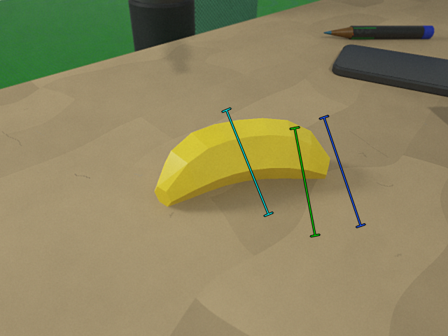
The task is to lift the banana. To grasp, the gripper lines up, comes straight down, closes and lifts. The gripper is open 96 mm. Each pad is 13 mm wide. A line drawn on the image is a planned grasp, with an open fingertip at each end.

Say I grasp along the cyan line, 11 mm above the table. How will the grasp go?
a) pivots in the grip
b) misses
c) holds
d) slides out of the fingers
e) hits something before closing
c
